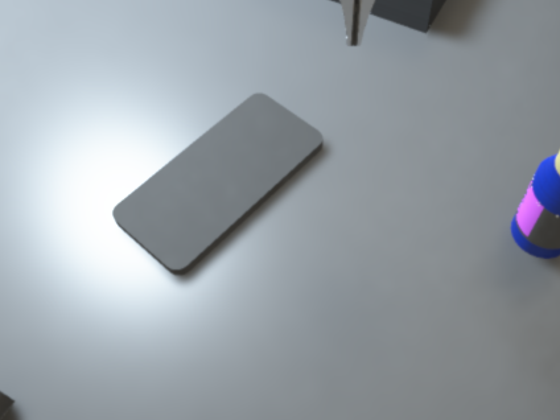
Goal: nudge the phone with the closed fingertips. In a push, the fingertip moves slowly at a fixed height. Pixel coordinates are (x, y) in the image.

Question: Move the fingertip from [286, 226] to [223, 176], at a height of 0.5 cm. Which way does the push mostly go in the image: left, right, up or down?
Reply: left

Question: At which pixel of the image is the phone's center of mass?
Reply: [222, 176]

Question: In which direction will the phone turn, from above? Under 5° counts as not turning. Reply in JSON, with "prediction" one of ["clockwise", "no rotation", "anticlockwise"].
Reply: {"prediction": "no rotation"}
